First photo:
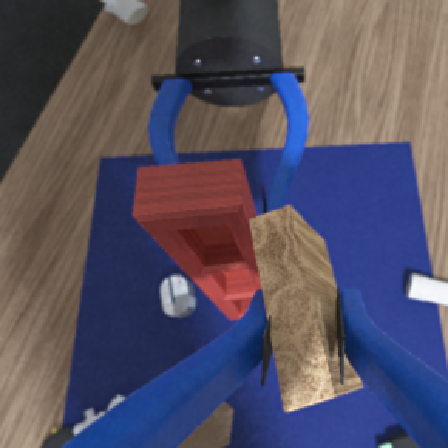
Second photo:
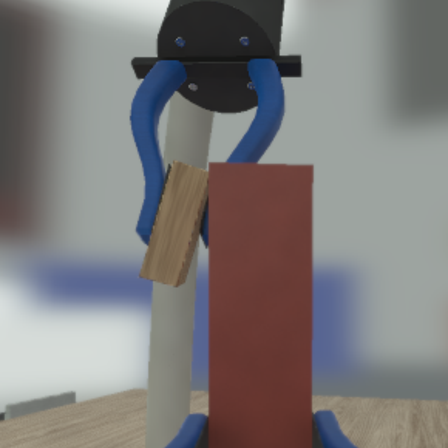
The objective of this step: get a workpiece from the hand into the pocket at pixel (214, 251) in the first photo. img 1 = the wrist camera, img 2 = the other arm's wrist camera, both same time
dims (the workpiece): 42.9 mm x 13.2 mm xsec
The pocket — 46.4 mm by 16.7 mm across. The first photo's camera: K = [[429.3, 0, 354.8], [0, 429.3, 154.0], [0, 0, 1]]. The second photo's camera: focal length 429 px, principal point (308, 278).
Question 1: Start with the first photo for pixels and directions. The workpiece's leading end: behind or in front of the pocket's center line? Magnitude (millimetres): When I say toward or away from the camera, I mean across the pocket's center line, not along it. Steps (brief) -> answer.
Leading end at (291, 230), pocket at (214, 251)
Gap along the axis ≈ 2.4 mm
Pushed straight in, it lands at (290, 224)
Its miss has a component of 21.4 px toward the viewer
Scale that way ≈ 0.96 px/mm
Offset = 21.4 / 0.96 = 22.3 mm
Answer: 22.3 mm in front
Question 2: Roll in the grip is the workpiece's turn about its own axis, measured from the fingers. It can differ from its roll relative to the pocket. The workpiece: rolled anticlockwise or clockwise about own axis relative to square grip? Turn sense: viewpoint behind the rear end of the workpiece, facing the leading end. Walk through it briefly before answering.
Across its leading end, its midline runs from (273, 236) to (309, 224)
Square in the fingers, that would run from (272, 235) to (309, 226)
So it's rolled about 16° anticlockwise
Answer: Anticlockwise
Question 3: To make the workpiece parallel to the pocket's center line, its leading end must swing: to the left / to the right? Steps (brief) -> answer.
Leading end at (291, 230)
50 mm back along its center line: (327, 387)
If it were straight, that would be at (304, 393)
The difference has a component of 23.5 px to the right
At about 3.43 px/mm, that's 23.5 / 3.43 = 6.9 mm
Its rear end leans asin(6.9 / 50) = 8° that way, so its leading end points to the left
Answer: Right
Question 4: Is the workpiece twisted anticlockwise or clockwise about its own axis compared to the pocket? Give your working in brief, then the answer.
Across its leading end, its midline runs from (273, 236) to (309, 224)
Matched to the pocket, that would run from (272, 235) to (309, 226)
So it's rolled about 16° anticlockwise
Answer: Anticlockwise
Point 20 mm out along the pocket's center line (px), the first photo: (213, 305)
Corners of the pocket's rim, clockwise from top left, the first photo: (174, 232), (226, 226), (244, 266), (204, 271)
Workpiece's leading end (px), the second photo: (175, 223)
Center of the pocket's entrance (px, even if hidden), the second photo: (259, 278)
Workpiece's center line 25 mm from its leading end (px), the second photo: (179, 230)
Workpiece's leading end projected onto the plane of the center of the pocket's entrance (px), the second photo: (173, 222)
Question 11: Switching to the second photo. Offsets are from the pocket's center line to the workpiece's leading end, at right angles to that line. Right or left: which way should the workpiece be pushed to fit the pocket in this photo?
It should be pushed to the right.
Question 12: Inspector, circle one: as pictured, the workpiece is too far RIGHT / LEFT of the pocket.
Left
